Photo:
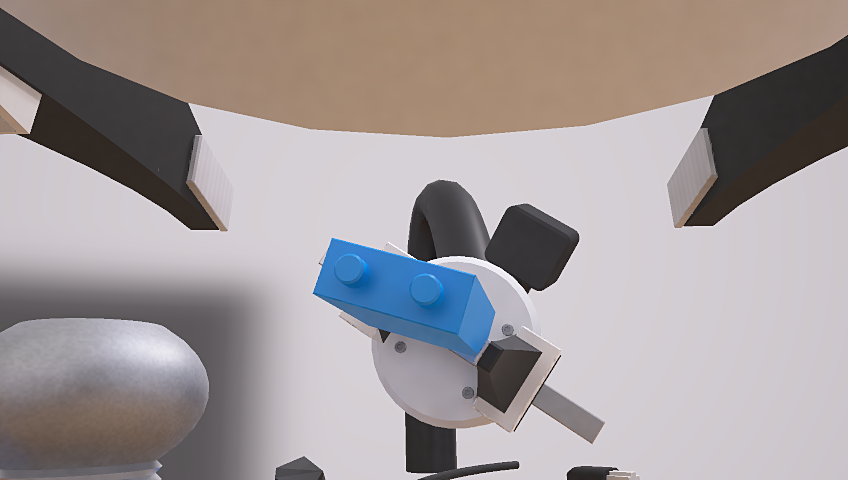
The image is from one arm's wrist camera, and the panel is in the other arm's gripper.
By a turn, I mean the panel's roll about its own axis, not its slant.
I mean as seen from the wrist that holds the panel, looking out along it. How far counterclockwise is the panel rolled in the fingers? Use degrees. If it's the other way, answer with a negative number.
-17
